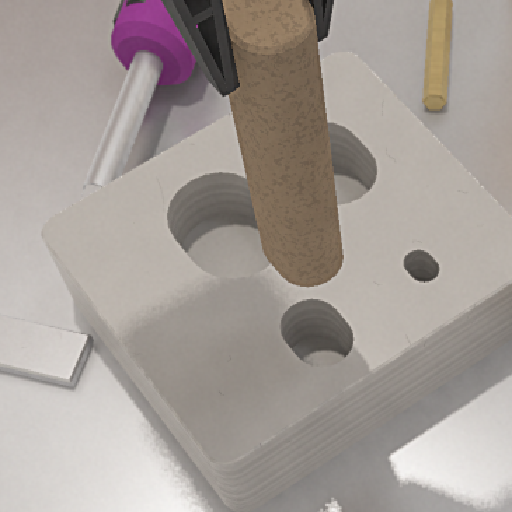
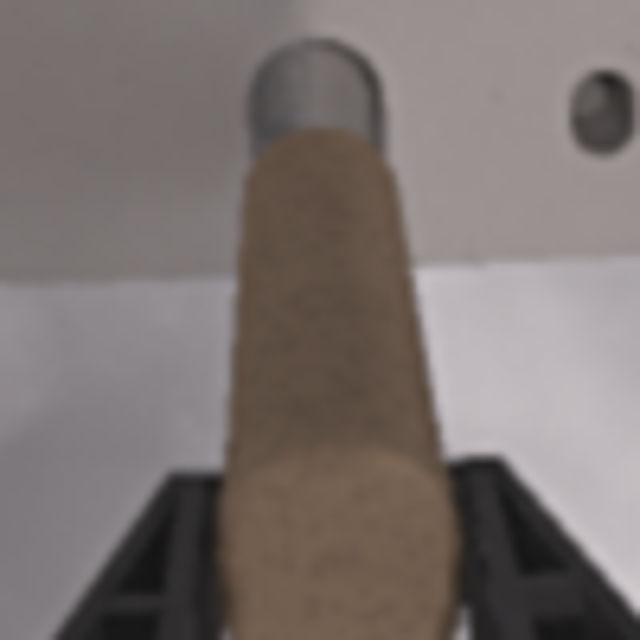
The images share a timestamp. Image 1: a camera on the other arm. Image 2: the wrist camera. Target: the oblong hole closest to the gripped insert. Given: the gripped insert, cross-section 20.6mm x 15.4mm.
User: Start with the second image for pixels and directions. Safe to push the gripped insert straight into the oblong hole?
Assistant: Yes. It's lined up and straight, so slide it straight in.
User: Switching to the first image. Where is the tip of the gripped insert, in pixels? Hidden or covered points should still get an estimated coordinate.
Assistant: (303, 252)
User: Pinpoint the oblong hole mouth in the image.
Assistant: (316, 332)
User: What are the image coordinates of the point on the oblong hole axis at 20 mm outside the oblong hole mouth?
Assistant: (309, 287)
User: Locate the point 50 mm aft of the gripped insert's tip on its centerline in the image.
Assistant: (275, 93)
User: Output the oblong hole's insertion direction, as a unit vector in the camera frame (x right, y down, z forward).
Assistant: [0.03, 0.38, 0.93]
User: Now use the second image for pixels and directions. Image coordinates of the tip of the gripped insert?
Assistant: (322, 225)
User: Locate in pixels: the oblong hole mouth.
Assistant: (317, 127)
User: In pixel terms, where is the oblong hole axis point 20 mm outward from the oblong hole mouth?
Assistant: (319, 181)
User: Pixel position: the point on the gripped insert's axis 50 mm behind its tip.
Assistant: (334, 450)
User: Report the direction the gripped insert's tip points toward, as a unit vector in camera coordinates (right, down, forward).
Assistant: [-0.05, -0.35, 0.94]
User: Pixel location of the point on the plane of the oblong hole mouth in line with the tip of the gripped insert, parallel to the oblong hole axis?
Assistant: (317, 126)
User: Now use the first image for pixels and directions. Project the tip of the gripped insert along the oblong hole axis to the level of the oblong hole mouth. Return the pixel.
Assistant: (316, 332)
